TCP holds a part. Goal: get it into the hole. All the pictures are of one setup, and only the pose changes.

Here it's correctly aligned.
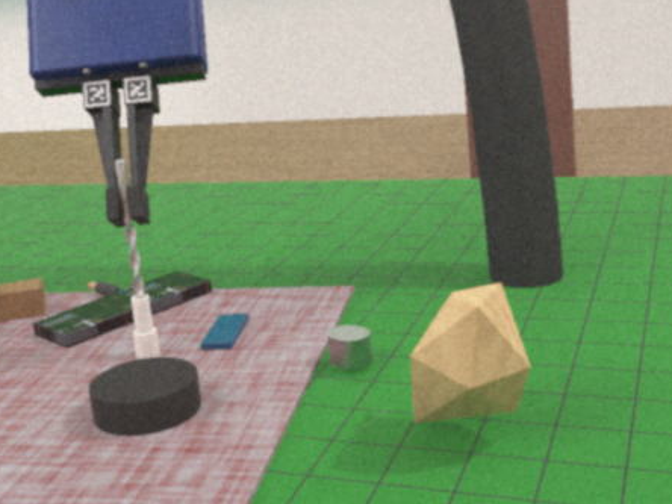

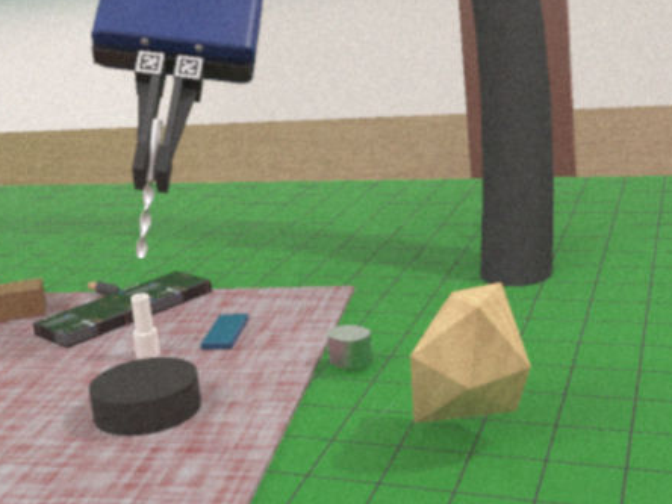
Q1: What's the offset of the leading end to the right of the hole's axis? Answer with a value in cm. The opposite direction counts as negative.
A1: 0.37
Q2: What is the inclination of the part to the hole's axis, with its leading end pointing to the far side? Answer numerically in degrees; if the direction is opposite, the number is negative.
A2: -15
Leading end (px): (140, 257)
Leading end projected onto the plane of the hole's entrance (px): (146, 296)
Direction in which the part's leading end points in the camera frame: [-0.12, 0.99, -0.09]

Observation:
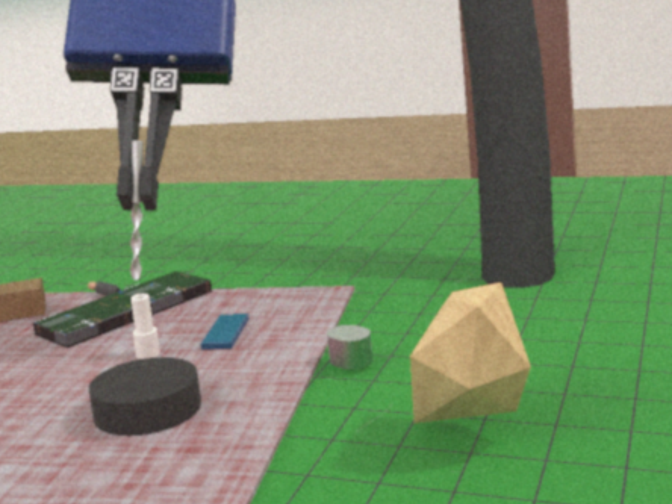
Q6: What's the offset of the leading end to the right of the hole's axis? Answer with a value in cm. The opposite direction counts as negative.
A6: -0.09
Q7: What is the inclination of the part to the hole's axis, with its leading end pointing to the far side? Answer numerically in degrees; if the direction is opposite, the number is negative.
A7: -9
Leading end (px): (135, 278)
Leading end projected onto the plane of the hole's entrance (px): (138, 294)
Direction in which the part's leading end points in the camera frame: [-0.02, 1.00, 0.03]

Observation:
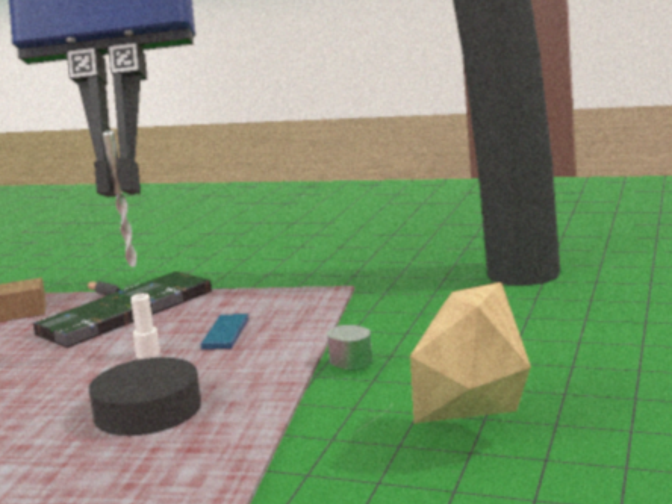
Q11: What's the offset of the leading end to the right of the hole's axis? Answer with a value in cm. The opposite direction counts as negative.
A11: -0.17
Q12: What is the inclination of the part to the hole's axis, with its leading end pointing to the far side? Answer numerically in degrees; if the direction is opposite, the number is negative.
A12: 5
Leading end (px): (132, 264)
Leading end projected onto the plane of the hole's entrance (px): (136, 296)
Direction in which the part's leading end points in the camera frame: [0.12, 0.95, 0.30]

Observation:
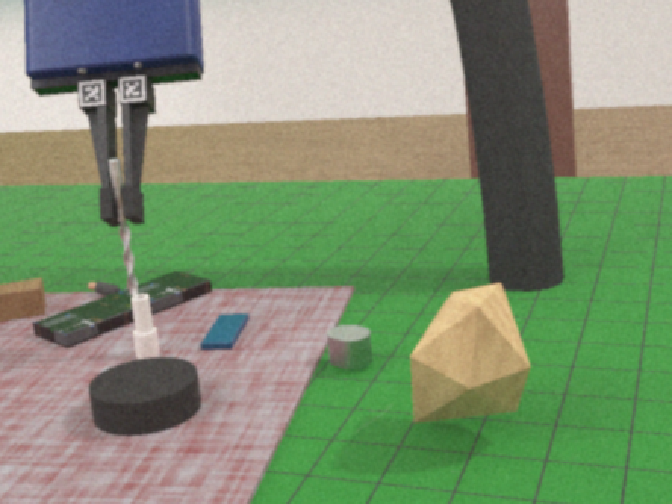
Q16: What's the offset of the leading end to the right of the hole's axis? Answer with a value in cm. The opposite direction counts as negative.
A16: -0.34
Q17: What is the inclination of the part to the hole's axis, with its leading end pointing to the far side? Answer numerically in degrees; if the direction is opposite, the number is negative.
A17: 0
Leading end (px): (133, 294)
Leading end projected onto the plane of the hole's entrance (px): (134, 296)
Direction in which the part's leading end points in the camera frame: [0.11, 0.97, 0.20]

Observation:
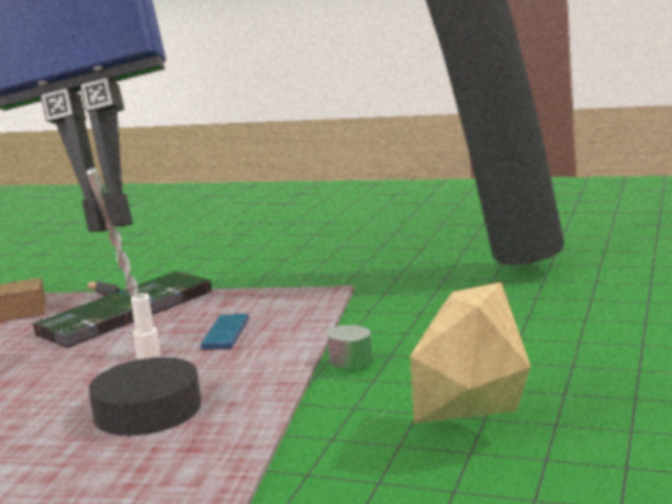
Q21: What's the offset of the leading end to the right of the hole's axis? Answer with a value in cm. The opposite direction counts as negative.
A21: -0.28
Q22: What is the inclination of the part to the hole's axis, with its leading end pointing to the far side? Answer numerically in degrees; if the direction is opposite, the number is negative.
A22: 6
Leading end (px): (134, 294)
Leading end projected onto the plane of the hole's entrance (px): (134, 295)
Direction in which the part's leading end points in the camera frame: [0.25, 0.91, 0.33]

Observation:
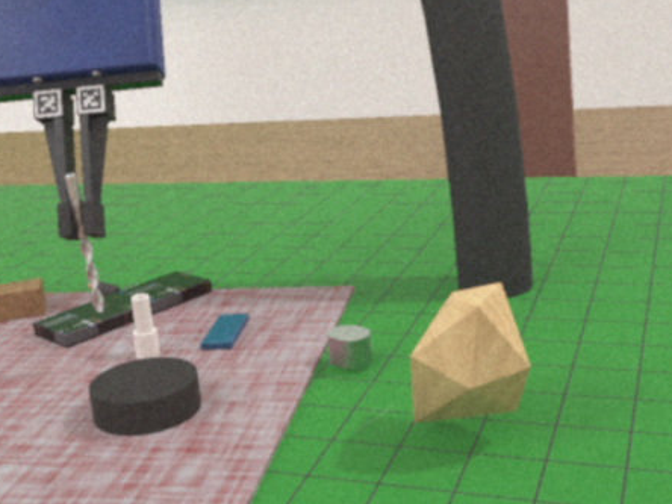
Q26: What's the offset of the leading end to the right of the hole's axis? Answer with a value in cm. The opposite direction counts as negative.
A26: -2.43
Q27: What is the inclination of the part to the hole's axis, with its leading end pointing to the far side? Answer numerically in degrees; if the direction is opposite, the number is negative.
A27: 2
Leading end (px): (99, 310)
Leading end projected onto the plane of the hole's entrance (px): (99, 310)
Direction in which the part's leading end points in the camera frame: [0.15, 0.96, 0.25]

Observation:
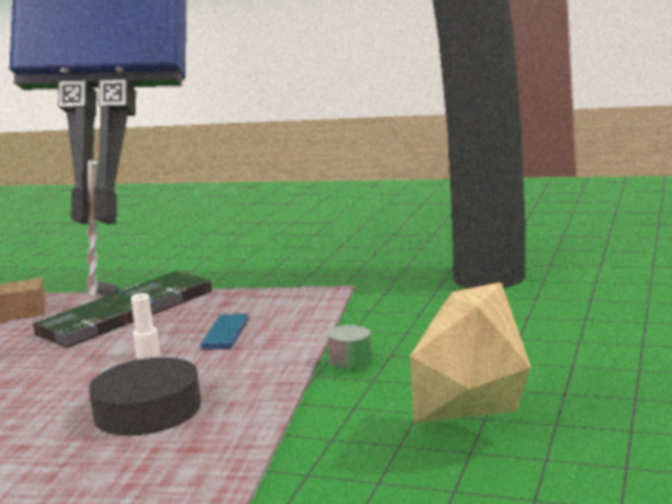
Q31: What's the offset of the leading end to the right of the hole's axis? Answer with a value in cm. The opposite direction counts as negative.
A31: -2.78
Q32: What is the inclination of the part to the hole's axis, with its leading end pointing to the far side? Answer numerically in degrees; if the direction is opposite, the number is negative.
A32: 2
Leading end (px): (92, 293)
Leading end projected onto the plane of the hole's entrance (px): (92, 294)
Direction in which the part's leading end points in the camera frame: [-0.05, 0.98, 0.21]
